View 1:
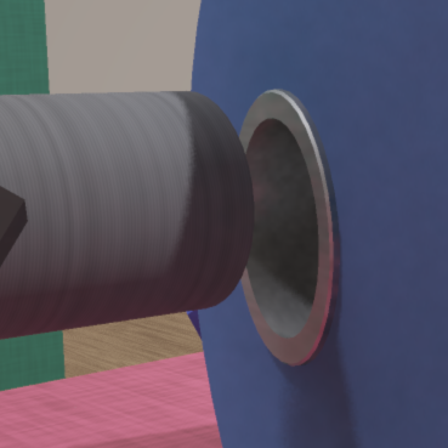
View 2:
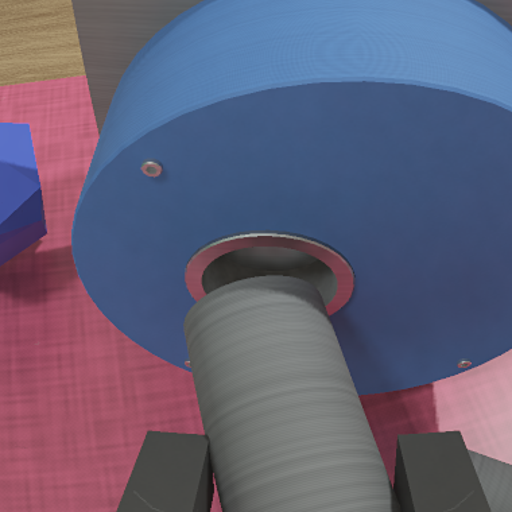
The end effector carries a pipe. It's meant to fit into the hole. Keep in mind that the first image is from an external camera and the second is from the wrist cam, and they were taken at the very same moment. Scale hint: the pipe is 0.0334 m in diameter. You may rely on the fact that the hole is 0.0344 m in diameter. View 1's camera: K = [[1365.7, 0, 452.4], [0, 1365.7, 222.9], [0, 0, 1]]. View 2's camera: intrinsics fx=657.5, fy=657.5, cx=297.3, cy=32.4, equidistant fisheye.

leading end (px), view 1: (191, 200)
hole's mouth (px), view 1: (276, 228)
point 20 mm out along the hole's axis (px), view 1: (150, 238)
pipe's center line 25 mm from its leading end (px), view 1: (38, 213)
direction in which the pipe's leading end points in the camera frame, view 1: [0.73, -0.09, 0.68]
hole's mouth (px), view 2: (269, 286)
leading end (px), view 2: (254, 317)
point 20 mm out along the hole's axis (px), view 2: (266, 355)
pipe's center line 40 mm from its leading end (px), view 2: (298, 471)
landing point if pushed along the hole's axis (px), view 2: (256, 275)
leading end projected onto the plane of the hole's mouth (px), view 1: (268, 194)

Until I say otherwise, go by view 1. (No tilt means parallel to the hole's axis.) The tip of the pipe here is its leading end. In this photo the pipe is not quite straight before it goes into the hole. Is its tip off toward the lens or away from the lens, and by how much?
Away from the lens, 15°

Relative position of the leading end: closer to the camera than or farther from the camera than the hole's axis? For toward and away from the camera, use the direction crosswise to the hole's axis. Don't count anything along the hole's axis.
farther

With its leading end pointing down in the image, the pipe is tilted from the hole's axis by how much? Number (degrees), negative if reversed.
-1

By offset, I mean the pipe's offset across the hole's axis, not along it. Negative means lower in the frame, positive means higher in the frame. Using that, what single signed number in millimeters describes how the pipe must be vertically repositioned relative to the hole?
-5.3 mm
